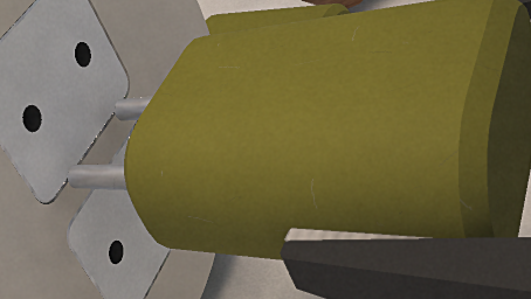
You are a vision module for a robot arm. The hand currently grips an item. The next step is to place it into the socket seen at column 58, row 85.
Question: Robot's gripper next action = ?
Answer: Move the item 11 mm up in the image and 7 mm toward the camera. Then push it straight in.
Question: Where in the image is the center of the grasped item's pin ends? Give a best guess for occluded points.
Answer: (97, 141)
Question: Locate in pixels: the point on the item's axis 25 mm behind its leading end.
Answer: (217, 138)
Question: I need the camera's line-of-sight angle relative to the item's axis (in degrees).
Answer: 51
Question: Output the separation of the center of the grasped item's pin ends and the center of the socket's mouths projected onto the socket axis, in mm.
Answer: 2
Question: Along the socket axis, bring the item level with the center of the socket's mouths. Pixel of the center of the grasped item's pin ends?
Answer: (87, 142)
